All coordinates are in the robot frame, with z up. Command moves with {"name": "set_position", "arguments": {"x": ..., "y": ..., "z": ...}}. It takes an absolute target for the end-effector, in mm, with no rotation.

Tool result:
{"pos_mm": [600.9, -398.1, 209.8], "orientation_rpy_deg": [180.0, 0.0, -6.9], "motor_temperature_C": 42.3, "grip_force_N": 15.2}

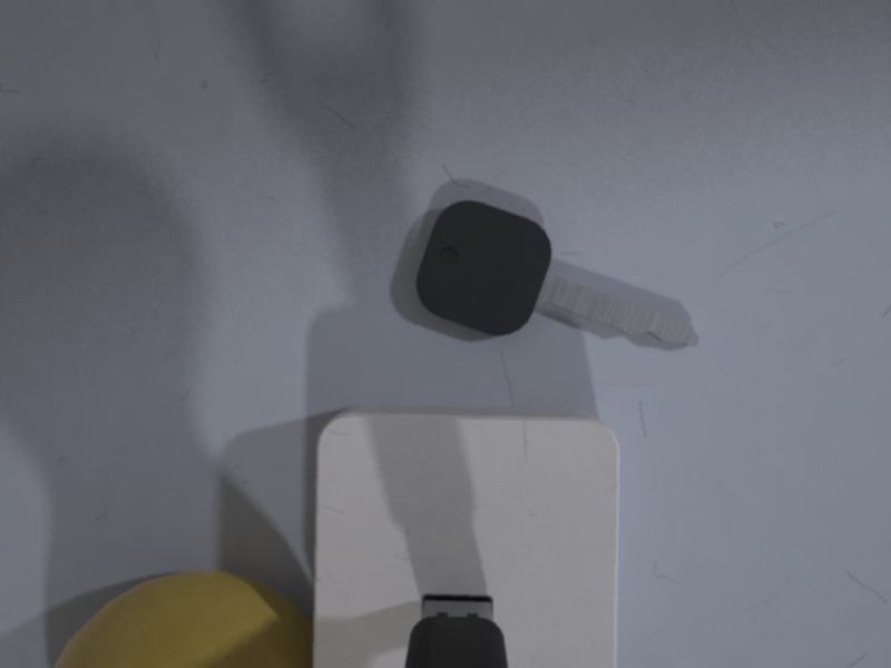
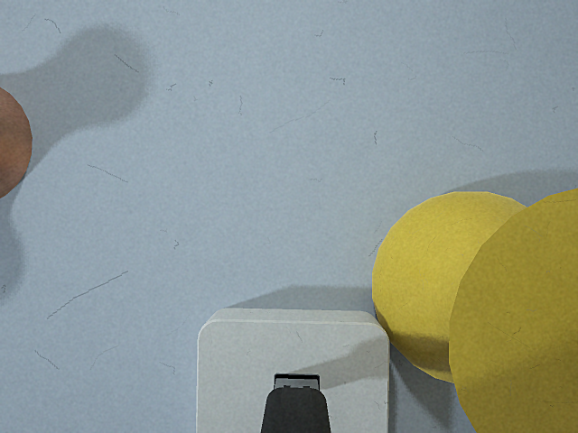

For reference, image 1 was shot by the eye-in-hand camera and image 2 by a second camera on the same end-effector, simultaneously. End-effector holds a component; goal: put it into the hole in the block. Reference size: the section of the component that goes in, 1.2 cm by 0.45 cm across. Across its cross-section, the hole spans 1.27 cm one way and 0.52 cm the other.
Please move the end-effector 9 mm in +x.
{"name": "set_position", "arguments": {"x": 609.9, "y": -398.1, "z": 209.8}}
